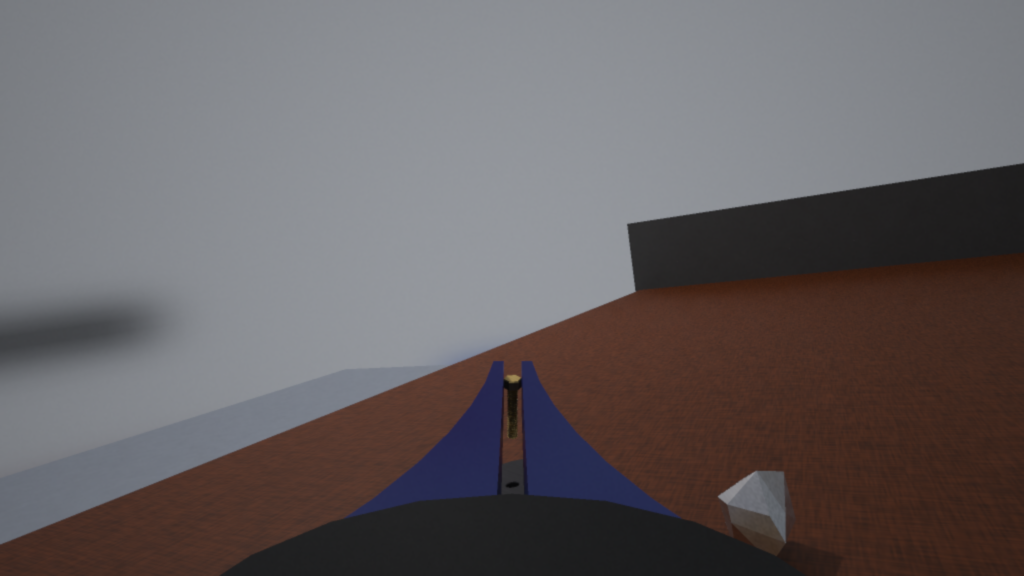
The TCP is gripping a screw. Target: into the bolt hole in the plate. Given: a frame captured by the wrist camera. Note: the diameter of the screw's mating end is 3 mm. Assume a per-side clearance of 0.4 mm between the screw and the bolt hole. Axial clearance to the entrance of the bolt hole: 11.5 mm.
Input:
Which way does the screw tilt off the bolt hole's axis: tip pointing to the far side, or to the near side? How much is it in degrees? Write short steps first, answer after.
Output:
Tip at (512, 436)
10 mm back along its center line: (512, 404)
If it were straight, that would be at (507, 401)
The difference has a component of 1.9 px to the near side
At about 0.86 px/mm, that's 1.9 / 0.86 = 2.2 mm
Its top leans asin(2.2 / 10) = 13° that way, so its tip points to the far side
Answer: Far side, 13°

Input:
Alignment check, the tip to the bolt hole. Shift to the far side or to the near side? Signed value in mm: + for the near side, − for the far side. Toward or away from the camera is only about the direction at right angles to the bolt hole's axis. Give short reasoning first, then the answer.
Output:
Tip at (512, 436), bolt hole at (512, 484)
Gap along the axis ≈ 11.5 mm
Pushed straight in, it lands at (517, 475)
Its miss has a component of 7.9 px to the far side
Scale that way ≈ 1.34 px/mm
Offset = 7.9 / 1.34 = 5.9 mm
Answer: 5.9

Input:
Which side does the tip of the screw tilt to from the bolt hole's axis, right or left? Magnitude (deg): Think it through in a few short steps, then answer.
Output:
Tip at (512, 436)
10 mm back along its center line: (512, 404)
If it were straight, that would be at (507, 401)
The difference has a component of 4.2 px right
At about 3.56 px/mm, that's 4.2 / 3.56 = 1.2 mm
Its top leans asin(1.2 / 10) = 7° that way, so its tip points left
Answer: Left, 7°
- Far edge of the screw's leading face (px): (512, 433)
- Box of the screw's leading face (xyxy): [507, 433, 517, 439]
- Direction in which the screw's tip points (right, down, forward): [0.00, 0.97, 0.26]
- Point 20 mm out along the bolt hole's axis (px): (502, 413)
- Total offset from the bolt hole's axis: 6.2 mm
